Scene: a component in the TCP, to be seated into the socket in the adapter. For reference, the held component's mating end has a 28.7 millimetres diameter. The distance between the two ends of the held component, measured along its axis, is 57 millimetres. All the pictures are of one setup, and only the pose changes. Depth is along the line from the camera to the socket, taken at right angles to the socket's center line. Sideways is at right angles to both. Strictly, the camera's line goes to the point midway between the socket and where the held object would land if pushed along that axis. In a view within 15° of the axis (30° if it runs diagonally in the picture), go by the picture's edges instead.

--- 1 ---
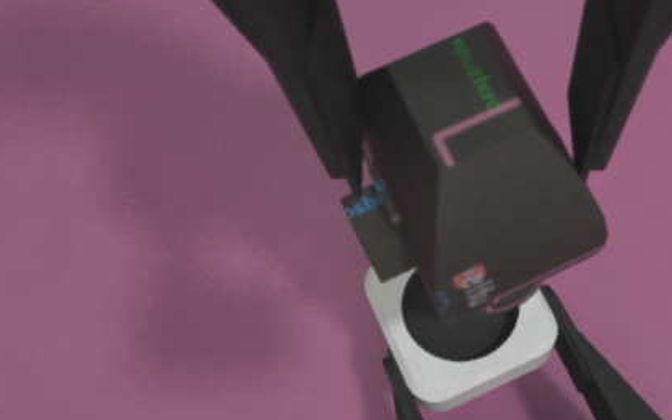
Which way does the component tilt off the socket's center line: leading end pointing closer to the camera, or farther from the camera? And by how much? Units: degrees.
2 deg farther

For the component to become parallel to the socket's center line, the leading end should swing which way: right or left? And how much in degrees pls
4 deg left

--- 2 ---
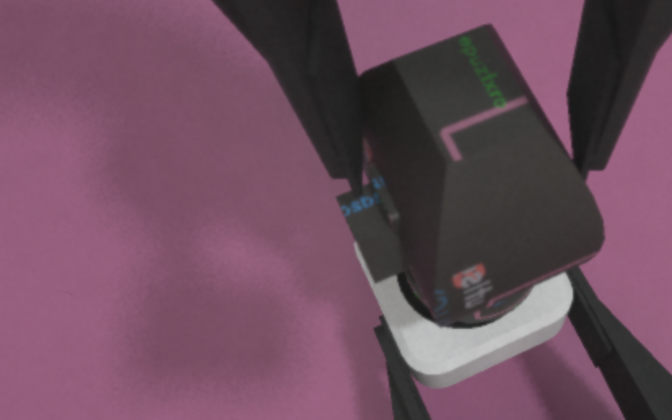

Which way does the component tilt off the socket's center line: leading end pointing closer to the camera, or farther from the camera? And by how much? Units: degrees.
0 deg

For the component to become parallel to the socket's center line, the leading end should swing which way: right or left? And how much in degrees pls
0 deg

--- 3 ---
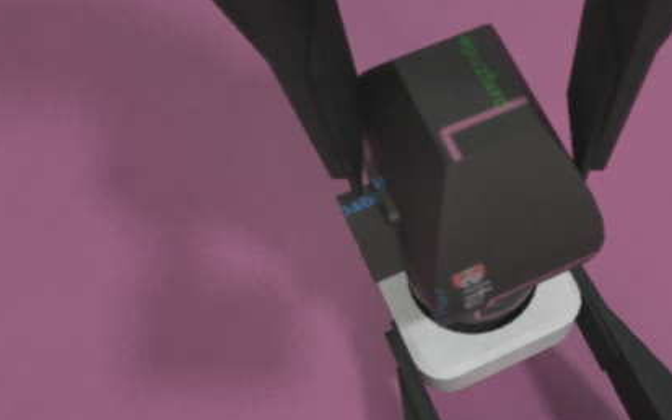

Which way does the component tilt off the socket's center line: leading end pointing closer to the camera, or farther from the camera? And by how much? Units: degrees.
0 deg

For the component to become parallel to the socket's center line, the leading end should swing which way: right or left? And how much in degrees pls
0 deg

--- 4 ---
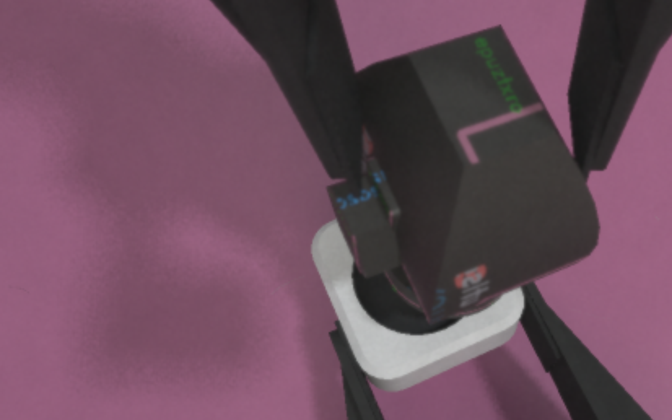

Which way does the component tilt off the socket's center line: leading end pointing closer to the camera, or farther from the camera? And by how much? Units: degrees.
1 deg farther

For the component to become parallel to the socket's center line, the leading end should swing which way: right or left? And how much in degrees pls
4 deg right

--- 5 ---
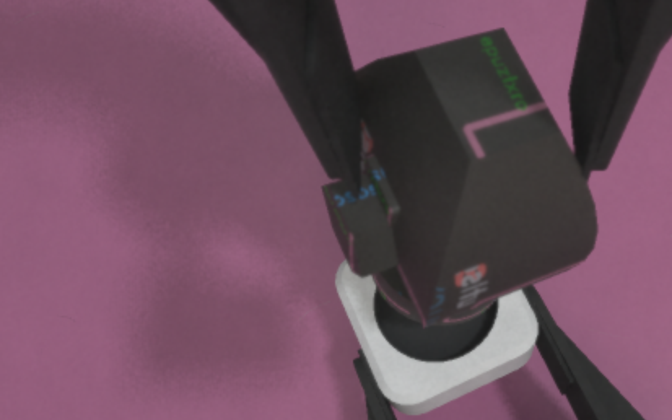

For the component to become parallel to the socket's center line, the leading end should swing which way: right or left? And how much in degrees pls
10 deg right

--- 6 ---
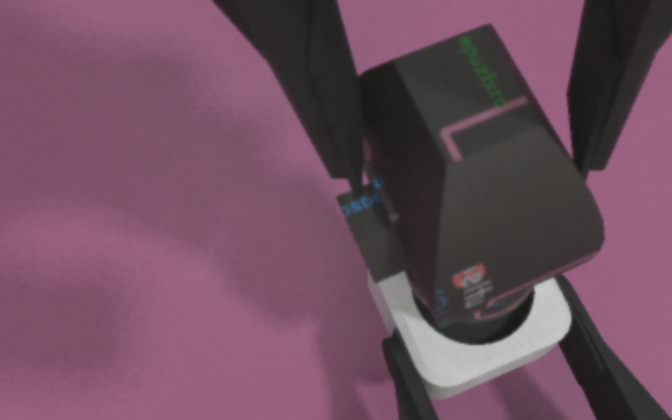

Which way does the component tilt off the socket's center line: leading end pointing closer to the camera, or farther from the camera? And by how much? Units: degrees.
5 deg farther

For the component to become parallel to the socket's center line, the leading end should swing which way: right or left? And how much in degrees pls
10 deg left

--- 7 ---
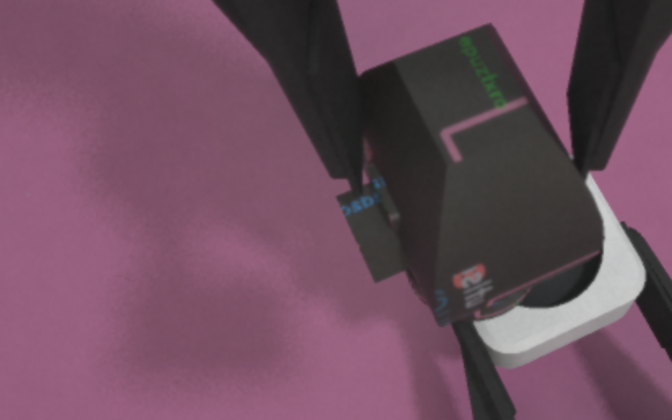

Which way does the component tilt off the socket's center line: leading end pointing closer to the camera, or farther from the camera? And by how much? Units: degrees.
0 deg

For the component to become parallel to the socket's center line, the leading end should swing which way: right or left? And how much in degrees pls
0 deg

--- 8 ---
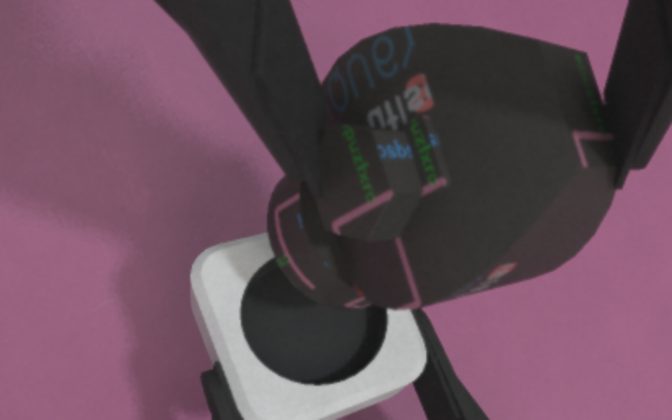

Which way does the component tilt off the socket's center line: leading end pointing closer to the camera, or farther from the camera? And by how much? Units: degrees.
10 deg closer

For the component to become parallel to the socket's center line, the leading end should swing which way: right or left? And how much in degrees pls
23 deg right
